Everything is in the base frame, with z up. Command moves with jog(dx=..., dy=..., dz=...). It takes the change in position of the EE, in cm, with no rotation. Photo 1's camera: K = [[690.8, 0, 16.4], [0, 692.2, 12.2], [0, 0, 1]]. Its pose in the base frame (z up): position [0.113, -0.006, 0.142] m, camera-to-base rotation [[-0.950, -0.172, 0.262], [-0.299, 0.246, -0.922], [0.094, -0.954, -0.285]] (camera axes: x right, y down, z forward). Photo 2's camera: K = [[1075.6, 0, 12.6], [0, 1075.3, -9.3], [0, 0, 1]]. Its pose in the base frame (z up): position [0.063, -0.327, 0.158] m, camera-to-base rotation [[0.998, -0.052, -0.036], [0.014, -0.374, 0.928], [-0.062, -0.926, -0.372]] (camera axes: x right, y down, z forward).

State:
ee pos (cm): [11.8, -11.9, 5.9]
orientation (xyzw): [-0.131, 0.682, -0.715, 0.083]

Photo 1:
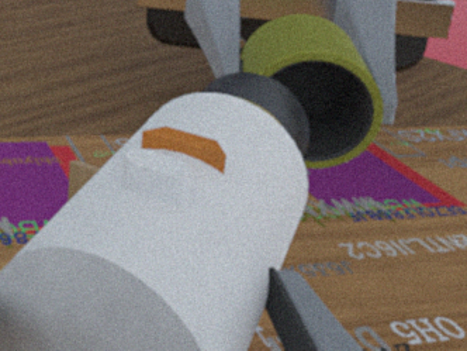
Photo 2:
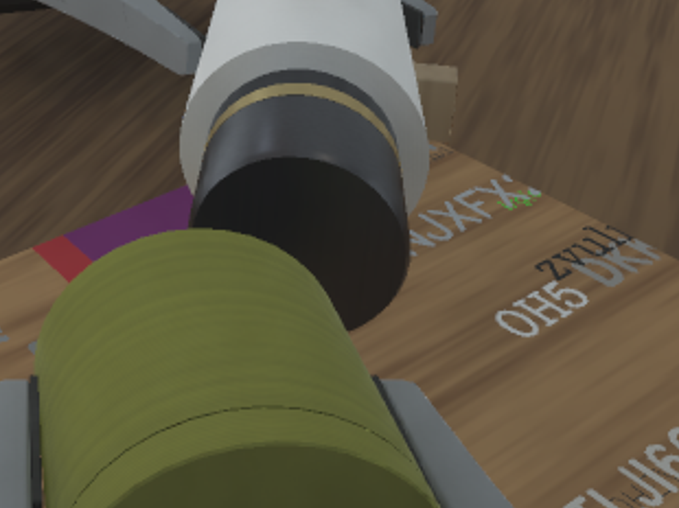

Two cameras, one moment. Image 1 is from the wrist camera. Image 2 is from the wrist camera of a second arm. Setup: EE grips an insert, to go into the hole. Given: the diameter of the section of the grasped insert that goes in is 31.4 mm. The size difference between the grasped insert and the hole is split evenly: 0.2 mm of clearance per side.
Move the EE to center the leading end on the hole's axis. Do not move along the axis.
jog(dx=-1.9, dy=-0.1, dz=-0.2)
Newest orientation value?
[-0.131, 0.682, -0.715, 0.083]
